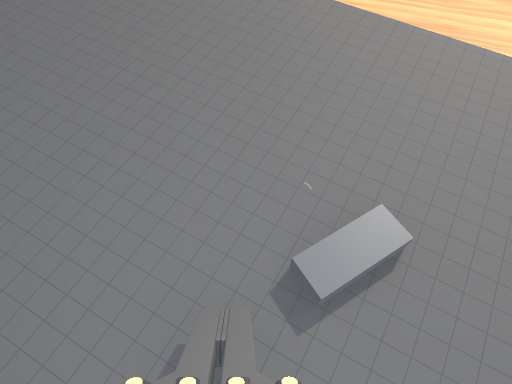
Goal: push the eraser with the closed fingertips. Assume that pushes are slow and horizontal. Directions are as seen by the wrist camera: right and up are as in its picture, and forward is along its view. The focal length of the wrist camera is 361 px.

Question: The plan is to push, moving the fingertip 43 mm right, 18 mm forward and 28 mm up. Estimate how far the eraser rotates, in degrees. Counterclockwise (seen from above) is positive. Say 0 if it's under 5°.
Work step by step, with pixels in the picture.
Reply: The push goes from (225, 320) to (317, 250).
In the picture, it goes mostly right.
The center of mass is at (350, 252).
The push's line passes above the center of mass.
Pushing right, above the center of mass, turns it clockwise.
Answer: -13

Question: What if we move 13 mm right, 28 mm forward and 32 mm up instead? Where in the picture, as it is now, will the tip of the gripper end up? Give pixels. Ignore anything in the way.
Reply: (255, 238)

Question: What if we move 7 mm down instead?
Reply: (225, 336)
